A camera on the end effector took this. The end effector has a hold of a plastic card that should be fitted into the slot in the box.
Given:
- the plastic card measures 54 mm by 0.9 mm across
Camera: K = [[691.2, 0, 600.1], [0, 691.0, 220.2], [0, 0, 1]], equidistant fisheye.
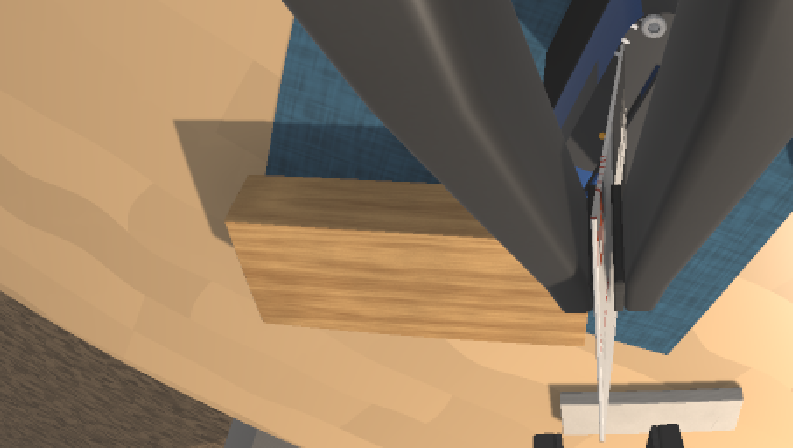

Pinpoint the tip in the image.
(624, 135)
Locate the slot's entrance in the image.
(615, 140)
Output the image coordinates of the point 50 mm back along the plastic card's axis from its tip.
(612, 234)
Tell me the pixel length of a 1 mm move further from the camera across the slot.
2.8
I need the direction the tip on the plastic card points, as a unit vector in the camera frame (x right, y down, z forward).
[0.08, -0.54, 0.84]
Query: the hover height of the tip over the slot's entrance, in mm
4.7 mm
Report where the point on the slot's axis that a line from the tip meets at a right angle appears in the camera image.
(615, 149)
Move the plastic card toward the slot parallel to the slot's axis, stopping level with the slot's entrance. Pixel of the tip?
(623, 126)
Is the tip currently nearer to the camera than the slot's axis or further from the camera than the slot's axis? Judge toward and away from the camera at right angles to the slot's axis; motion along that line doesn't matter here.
nearer
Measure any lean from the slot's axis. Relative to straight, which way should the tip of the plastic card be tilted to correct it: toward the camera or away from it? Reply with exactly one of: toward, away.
toward
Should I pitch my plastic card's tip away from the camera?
No.
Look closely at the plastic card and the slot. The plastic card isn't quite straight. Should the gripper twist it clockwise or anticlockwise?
clockwise
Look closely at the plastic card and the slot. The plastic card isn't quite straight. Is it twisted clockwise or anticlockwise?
anticlockwise
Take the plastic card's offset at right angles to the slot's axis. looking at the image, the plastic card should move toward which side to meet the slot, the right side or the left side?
the left side
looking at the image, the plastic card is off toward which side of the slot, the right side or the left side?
the right side
